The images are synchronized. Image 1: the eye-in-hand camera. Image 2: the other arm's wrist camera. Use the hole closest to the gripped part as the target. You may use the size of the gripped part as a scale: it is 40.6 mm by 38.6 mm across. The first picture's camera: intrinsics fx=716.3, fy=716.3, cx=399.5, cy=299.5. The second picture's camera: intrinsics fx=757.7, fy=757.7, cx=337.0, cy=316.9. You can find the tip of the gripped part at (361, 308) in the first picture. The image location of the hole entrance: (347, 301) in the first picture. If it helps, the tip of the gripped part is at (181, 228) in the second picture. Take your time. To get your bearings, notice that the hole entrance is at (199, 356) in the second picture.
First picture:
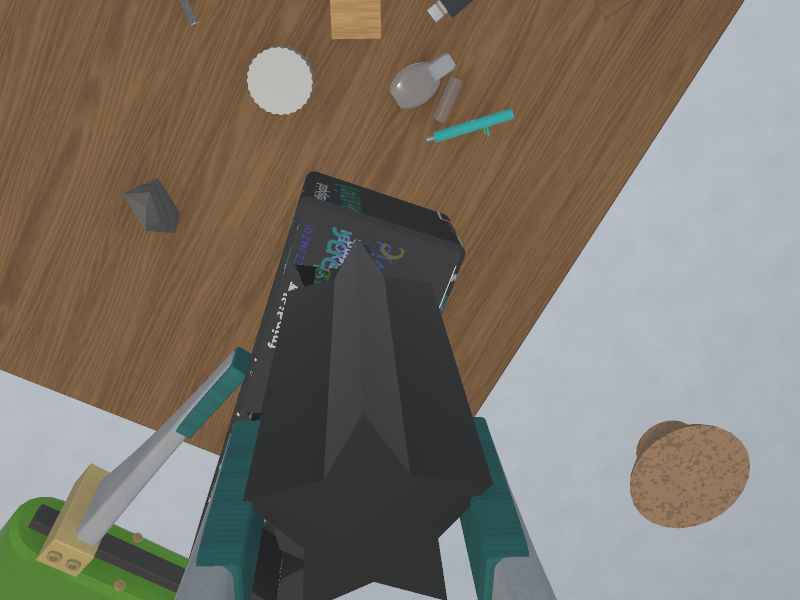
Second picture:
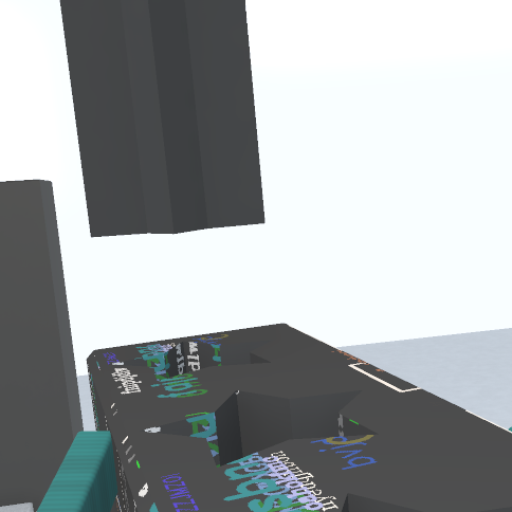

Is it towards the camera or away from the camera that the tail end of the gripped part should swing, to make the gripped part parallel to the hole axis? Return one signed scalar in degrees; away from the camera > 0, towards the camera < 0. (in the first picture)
0
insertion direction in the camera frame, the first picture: [-0.07, -0.37, 0.93]
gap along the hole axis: 30.0 mm
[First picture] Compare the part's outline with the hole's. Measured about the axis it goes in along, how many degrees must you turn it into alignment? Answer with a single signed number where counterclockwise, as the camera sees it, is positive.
-22 degrees
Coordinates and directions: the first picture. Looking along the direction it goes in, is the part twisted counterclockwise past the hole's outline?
Yes.
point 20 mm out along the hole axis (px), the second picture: (190, 273)
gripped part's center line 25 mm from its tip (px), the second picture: (169, 123)
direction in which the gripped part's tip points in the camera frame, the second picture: [0.07, 0.98, 0.18]
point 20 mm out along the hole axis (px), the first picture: (347, 325)
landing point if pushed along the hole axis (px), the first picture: (359, 273)
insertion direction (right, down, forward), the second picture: [0.07, 0.98, 0.18]
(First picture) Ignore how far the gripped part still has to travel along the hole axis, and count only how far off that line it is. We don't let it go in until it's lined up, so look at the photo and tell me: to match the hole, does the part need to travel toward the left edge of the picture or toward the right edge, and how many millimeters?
Toward the left edge, 4.1 mm
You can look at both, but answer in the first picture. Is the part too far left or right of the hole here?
right
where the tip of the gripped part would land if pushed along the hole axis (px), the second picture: (194, 348)
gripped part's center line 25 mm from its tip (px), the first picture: (362, 345)
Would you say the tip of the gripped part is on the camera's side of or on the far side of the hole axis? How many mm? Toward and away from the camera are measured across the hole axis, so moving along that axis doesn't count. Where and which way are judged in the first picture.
9.6 mm to the camera's side
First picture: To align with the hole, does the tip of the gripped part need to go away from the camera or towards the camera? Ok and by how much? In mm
9.6 mm away
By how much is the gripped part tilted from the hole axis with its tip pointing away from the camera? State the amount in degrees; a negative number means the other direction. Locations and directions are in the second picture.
0
